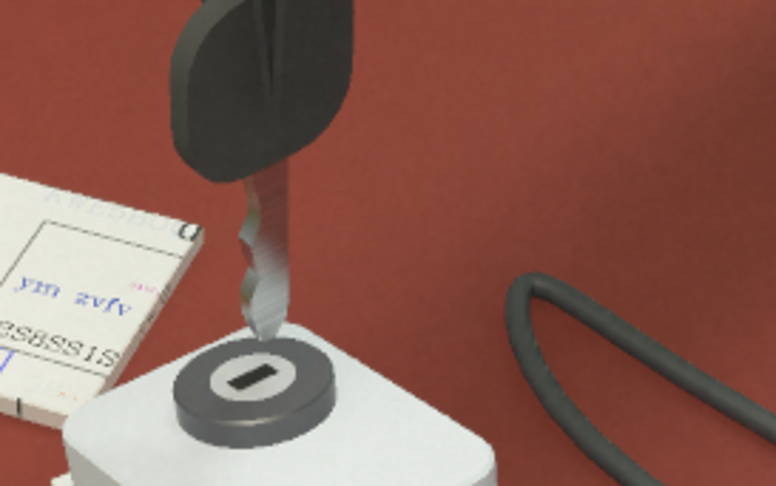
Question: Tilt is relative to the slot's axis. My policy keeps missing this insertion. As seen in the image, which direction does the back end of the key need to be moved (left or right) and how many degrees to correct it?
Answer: Left, 6 degrees
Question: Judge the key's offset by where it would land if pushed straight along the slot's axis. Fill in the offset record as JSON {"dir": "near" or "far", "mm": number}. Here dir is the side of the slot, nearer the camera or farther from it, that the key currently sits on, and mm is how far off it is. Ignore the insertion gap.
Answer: {"dir": "near", "mm": 1.8}
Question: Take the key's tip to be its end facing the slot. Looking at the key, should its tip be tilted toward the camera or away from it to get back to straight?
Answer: toward
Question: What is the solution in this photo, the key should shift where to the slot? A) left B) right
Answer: A
